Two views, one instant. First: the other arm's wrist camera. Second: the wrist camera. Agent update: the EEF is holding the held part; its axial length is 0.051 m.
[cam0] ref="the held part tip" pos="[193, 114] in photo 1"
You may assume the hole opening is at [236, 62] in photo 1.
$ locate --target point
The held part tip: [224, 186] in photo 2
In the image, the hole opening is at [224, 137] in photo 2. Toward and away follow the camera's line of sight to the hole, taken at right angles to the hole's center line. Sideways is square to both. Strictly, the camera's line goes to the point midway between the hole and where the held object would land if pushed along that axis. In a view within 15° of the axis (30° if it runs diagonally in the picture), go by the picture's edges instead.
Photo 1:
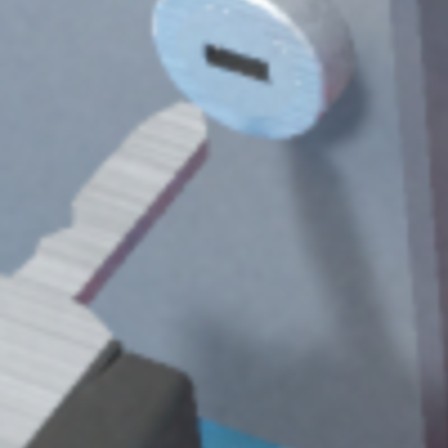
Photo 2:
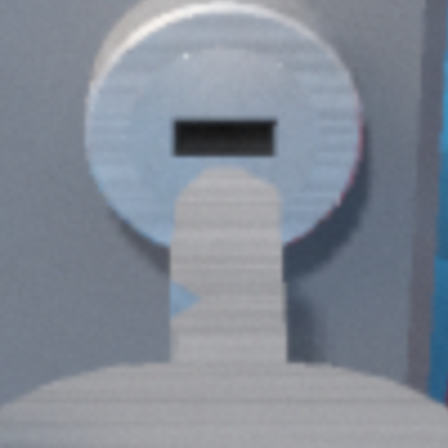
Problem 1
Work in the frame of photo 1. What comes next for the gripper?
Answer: It's lined up and straight, so guide it straight in.
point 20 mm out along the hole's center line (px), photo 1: [120, 203]
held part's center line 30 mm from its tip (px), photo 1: [6, 339]
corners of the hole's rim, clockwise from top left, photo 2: [171, 118], [276, 118], [276, 156], [172, 156]
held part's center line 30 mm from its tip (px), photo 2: [224, 439]
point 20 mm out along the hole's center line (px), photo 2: [224, 277]
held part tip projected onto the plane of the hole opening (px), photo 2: [224, 137]
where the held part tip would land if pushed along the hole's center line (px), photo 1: [236, 62]
